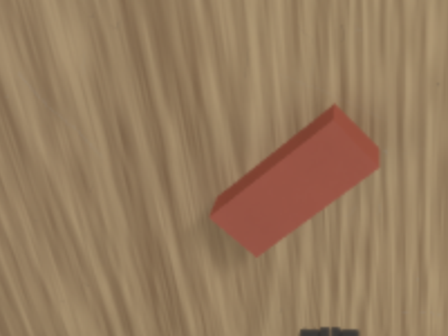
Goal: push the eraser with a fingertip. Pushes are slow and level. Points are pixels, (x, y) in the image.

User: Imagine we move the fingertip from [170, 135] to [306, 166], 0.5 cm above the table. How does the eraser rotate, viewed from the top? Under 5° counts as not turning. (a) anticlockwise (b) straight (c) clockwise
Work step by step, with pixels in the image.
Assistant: In the image, it goes mostly right.
The center of mass is at [294, 183].
The push's line passes above the center of mass.
Pushing right, above the center of mass, turns it clockwise.
Answer: c
